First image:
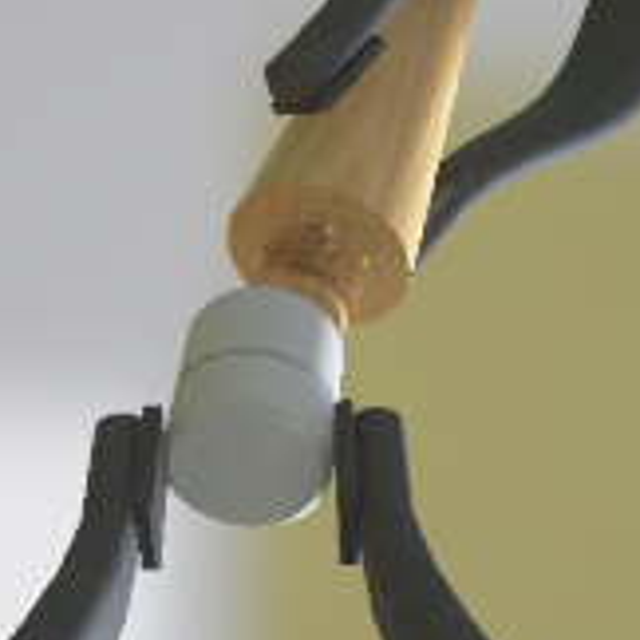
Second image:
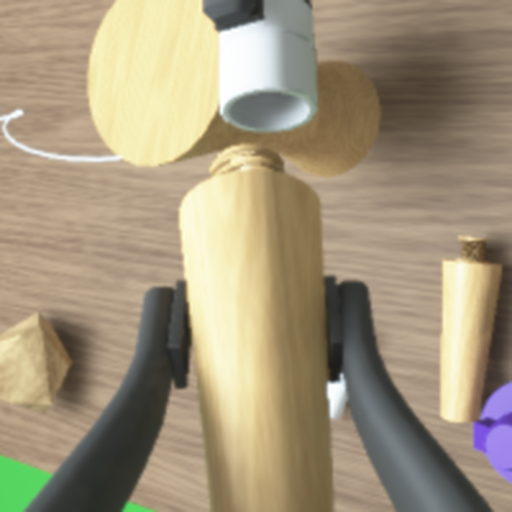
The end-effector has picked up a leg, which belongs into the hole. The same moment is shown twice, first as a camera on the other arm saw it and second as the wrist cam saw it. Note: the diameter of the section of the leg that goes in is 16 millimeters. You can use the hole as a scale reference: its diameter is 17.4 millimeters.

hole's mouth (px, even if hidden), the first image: (264, 349)
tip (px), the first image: (293, 314)
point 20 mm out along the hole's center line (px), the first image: (277, 264)
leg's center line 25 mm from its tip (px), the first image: (340, 202)
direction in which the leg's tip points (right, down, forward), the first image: [-0.29, 0.75, -0.60]
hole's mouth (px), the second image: (269, 111)
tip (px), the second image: (247, 167)
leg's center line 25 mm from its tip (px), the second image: (255, 268)
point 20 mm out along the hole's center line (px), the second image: (271, 198)
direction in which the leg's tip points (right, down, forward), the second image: [-0.10, -0.84, 0.54]
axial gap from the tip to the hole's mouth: 13 mm
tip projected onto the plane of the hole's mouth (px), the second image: (246, 110)
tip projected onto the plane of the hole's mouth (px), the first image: (285, 372)

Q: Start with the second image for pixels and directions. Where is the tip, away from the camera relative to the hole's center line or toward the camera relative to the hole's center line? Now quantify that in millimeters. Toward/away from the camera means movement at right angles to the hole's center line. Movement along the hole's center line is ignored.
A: toward, 1 mm

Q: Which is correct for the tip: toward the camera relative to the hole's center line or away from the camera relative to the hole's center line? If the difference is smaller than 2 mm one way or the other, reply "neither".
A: neither

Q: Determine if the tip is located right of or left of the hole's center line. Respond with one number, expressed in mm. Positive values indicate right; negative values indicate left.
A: -5

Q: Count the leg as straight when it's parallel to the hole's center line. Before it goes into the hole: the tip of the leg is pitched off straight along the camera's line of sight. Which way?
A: Away from the lens

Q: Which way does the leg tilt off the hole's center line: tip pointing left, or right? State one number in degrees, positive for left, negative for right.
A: +3

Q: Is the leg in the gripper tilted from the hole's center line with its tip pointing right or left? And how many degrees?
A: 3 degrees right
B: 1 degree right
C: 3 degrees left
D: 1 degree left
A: C

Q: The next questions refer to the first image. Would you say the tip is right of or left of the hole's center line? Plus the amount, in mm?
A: right, 3 mm

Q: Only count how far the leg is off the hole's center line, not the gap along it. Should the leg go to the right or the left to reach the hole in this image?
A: The left

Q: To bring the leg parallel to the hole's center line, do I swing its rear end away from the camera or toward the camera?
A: away

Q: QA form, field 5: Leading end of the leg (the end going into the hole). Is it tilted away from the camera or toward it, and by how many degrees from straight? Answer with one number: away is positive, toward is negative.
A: 11°
